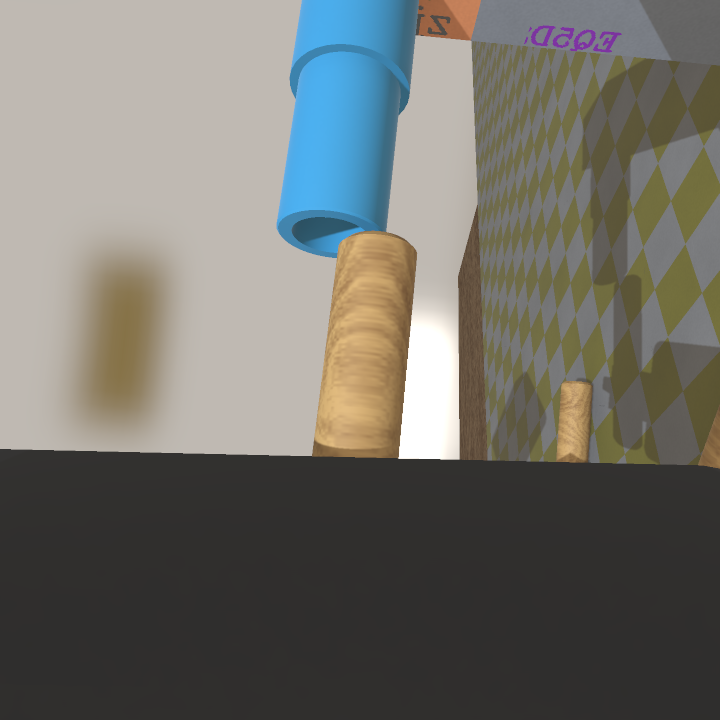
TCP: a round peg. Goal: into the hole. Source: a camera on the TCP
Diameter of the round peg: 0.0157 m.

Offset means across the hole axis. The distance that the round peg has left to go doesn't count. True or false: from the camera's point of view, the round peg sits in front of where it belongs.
True
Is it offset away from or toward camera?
Toward
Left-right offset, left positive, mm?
-9.8 mm
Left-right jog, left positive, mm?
9.8 mm
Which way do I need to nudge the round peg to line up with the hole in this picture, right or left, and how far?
Left, 9.8 mm
